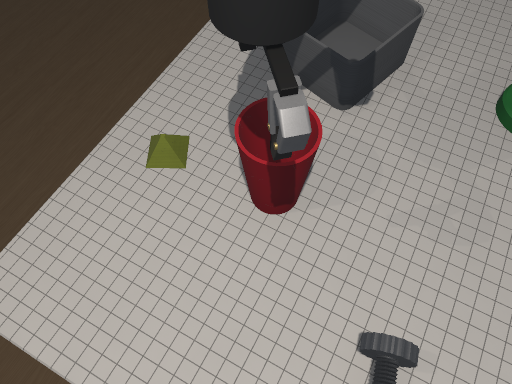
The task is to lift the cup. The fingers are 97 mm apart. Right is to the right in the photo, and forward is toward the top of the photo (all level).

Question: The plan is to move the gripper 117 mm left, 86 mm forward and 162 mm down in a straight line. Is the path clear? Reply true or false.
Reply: true
